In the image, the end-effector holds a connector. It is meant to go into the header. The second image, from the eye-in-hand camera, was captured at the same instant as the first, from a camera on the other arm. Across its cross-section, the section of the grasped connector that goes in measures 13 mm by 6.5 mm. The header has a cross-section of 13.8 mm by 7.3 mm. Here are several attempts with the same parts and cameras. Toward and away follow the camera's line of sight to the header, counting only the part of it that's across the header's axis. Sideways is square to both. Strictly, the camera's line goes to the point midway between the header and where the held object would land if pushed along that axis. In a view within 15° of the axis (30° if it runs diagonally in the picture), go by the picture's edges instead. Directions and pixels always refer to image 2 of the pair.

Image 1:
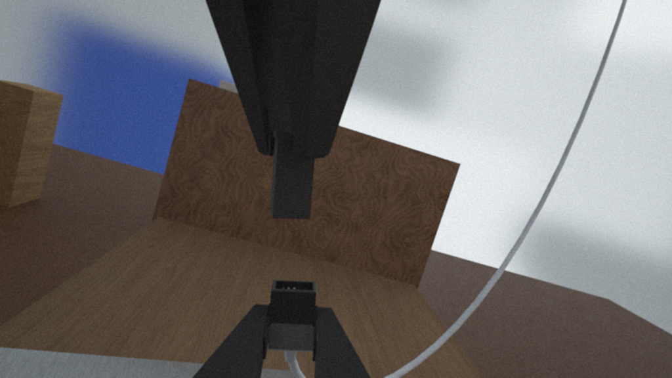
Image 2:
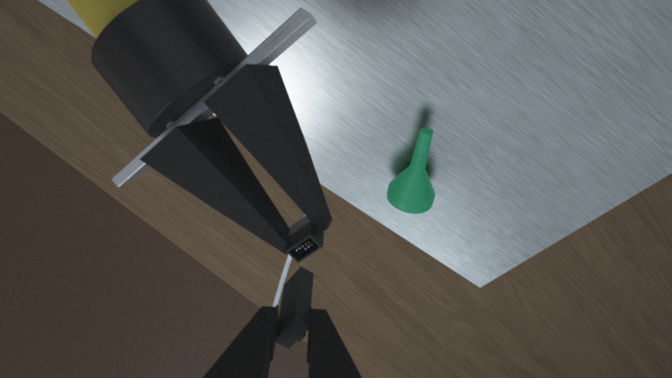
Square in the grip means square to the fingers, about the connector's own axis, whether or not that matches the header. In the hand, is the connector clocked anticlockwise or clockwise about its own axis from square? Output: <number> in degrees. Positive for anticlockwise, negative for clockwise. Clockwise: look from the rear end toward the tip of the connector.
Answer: -32
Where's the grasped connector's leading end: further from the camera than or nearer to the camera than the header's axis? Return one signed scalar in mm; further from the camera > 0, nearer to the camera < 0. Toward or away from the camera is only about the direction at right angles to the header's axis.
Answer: -4.0
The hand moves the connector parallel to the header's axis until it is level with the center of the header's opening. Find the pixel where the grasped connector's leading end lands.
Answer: (304, 242)

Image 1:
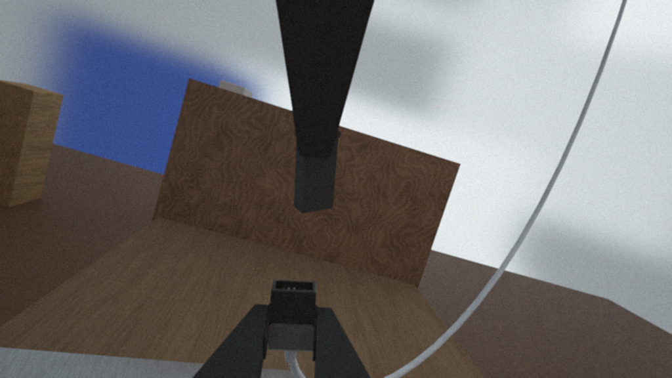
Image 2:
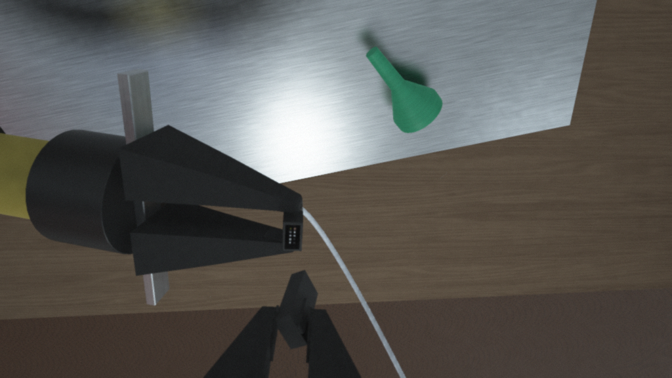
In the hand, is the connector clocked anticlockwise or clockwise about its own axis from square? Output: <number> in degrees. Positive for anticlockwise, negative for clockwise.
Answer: +29
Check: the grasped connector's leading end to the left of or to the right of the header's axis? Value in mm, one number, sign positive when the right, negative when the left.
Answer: +5.7
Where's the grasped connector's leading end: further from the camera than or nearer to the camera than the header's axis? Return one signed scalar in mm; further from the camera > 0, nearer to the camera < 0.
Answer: +5.6
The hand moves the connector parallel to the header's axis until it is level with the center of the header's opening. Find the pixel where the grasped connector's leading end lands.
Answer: (304, 246)

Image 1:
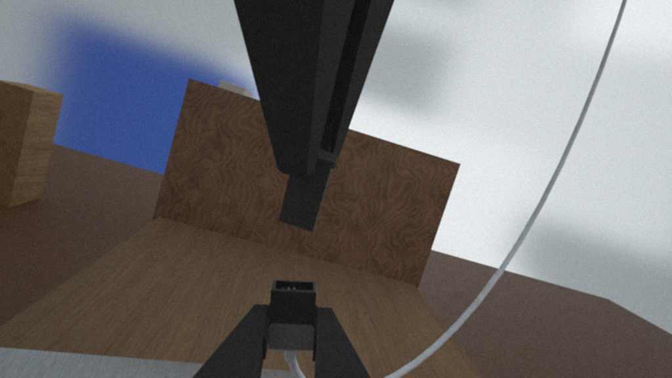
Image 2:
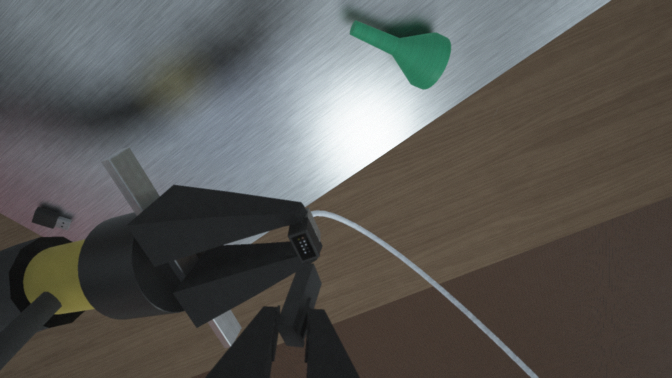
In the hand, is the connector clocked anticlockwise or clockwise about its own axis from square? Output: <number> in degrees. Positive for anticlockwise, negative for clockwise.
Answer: +18
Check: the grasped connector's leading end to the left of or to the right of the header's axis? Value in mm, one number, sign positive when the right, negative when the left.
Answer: +4.0
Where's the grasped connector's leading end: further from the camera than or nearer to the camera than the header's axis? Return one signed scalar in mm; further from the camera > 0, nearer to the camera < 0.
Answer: -2.2
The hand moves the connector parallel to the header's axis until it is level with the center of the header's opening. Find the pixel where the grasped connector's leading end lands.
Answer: (312, 243)

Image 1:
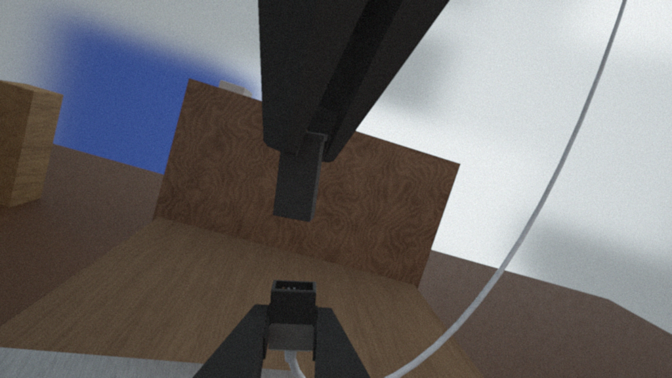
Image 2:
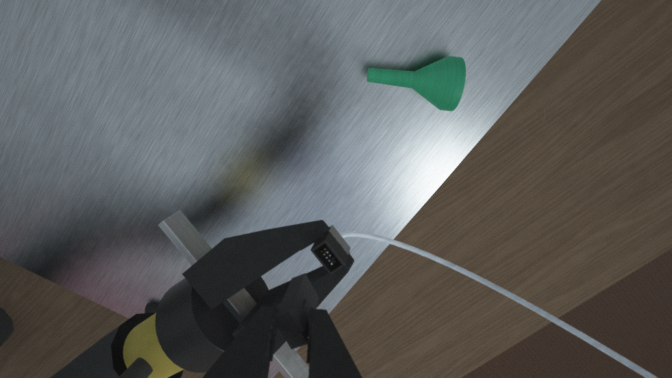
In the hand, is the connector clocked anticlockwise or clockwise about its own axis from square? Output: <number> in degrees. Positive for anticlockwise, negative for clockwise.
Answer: +31
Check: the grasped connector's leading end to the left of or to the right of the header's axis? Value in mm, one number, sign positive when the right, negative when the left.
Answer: -3.9
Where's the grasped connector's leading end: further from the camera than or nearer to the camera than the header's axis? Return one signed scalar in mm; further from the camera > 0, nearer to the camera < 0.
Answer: +4.1
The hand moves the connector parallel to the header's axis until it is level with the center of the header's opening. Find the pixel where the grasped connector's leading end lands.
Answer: (317, 261)

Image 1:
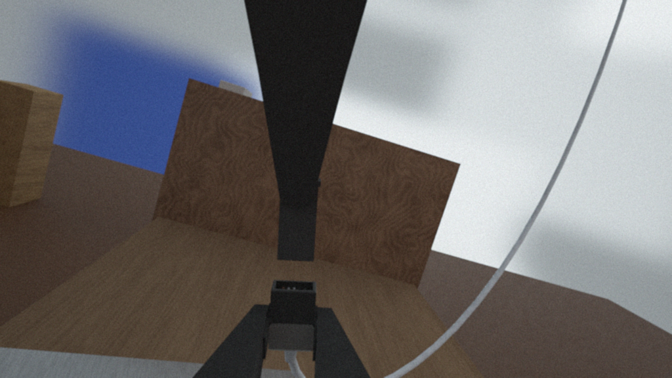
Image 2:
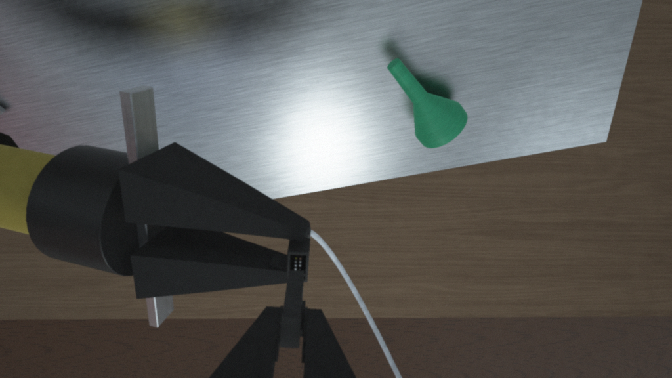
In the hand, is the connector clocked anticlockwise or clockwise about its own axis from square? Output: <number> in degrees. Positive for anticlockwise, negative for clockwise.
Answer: 0
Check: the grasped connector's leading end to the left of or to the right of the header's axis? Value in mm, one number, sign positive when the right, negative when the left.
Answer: 0.0
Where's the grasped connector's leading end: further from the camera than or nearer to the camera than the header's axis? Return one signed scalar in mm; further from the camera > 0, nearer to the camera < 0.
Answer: 0.0
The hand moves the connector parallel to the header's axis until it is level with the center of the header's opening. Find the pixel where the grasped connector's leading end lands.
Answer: (297, 267)

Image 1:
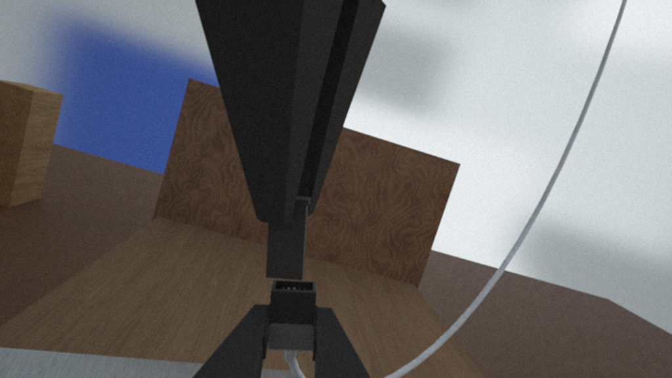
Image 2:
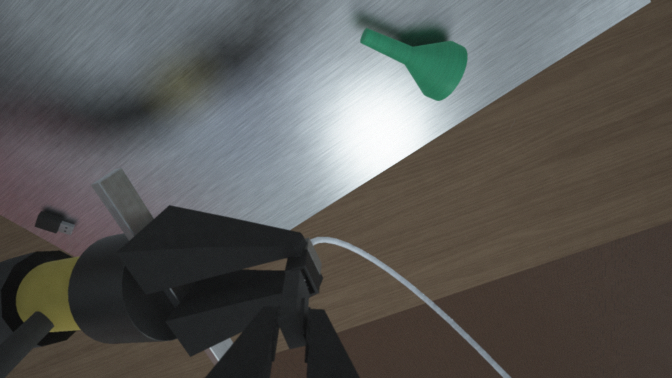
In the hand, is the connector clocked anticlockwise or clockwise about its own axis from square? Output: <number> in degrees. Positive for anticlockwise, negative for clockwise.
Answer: +21
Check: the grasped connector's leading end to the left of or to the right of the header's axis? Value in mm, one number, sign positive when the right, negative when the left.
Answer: -1.9
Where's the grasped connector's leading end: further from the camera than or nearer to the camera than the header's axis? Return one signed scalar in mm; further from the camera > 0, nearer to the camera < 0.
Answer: -2.9
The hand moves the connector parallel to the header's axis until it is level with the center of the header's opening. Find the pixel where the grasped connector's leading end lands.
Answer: (298, 277)
